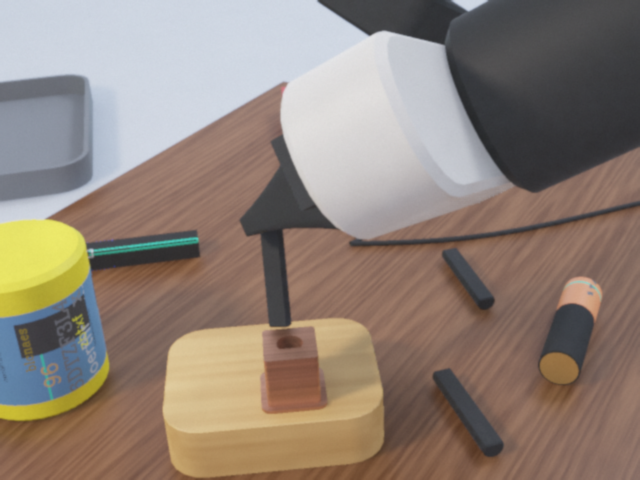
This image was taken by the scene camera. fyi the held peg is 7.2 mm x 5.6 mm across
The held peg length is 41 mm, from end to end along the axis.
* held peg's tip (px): [280, 326]
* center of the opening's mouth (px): [289, 343]
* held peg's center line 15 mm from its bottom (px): [276, 278]
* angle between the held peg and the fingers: 69 deg
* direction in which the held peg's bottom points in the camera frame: [0.09, 0.99, 0.09]
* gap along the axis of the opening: 1.4 mm
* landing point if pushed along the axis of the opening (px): [280, 330]

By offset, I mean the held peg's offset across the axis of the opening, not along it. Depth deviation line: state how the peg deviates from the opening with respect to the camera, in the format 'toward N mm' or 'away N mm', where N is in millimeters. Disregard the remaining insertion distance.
away 7.5 mm

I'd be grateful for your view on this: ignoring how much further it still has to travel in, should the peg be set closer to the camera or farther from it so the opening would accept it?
closer

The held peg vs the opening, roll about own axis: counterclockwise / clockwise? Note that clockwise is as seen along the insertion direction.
clockwise

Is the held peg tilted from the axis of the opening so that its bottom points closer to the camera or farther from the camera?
closer

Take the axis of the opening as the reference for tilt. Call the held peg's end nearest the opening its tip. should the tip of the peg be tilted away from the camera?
yes

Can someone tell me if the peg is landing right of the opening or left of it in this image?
It's landing left of it.

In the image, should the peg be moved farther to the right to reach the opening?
Yes
